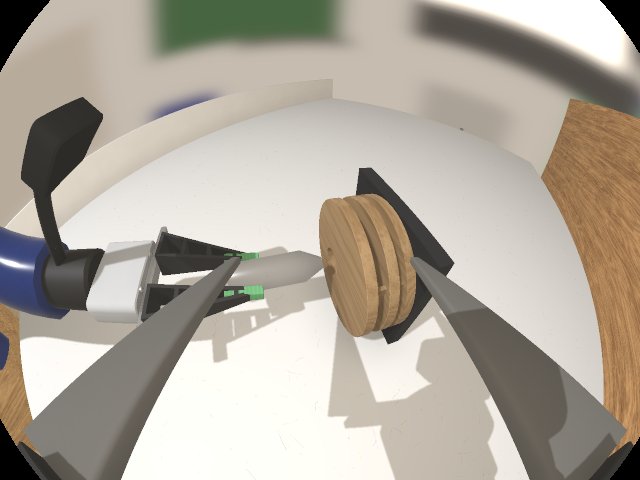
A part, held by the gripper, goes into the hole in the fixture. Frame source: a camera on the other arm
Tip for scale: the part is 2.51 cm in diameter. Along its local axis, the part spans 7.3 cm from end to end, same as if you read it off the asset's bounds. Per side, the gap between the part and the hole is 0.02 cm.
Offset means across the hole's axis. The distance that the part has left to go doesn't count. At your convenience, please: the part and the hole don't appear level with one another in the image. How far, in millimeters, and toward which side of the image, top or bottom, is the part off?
Toward the top, 1.8 mm

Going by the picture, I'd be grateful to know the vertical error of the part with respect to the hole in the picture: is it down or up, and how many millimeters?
Up, 1.8 mm

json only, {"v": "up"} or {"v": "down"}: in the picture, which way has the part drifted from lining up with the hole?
{"v": "up"}

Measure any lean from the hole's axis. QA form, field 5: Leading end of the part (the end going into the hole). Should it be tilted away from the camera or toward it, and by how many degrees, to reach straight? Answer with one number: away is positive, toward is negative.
3°

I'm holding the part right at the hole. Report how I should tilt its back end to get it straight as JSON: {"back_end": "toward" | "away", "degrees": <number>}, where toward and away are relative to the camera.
{"back_end": "toward", "degrees": 3}
